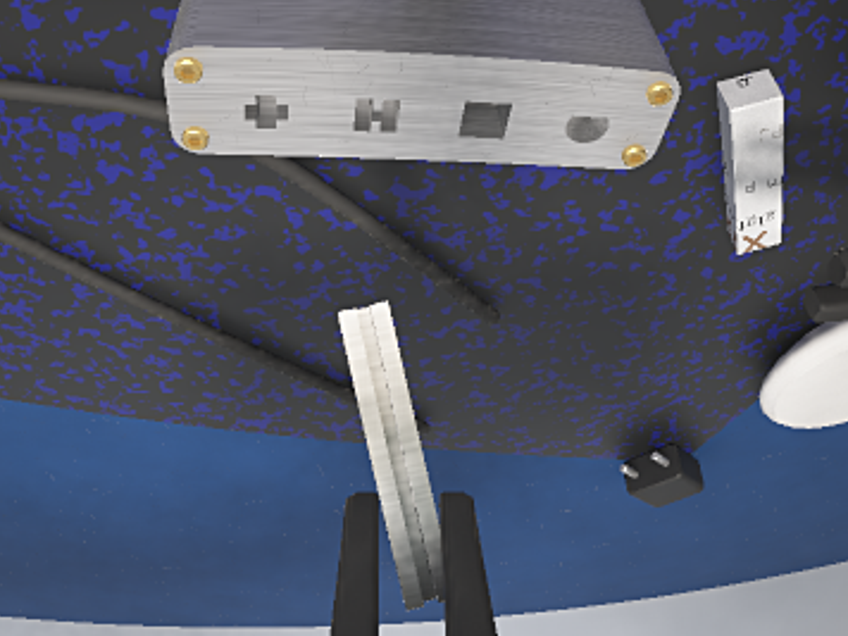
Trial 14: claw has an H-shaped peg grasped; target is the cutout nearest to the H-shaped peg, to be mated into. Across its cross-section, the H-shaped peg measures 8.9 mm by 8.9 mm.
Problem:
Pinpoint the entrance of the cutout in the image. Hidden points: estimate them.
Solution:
(376, 115)
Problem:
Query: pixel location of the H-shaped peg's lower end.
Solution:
(362, 308)
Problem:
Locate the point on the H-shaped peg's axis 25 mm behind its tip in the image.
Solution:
(393, 445)
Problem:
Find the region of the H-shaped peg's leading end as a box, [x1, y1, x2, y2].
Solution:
[337, 300, 387, 315]
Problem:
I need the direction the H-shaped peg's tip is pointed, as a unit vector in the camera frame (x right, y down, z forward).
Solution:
[-0.22, -0.96, 0.15]
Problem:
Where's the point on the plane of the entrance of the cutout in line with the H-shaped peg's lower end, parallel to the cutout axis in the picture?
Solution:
(357, 126)
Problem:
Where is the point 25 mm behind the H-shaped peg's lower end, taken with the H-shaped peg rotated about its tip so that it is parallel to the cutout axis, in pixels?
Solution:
(365, 434)
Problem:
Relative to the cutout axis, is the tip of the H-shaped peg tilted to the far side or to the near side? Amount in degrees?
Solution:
30 degrees to the near side
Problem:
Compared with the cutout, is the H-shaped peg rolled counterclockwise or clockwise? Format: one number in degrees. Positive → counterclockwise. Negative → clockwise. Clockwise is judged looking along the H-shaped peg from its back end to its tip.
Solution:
6
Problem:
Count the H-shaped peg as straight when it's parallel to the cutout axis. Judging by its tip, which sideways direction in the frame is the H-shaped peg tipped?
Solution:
Left
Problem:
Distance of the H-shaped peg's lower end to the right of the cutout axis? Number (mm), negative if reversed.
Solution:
-4.3
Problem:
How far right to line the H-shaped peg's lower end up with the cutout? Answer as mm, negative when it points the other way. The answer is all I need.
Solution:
4.3
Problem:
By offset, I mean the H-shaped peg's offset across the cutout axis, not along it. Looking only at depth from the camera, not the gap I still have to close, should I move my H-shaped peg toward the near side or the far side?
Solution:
Toward the near side.
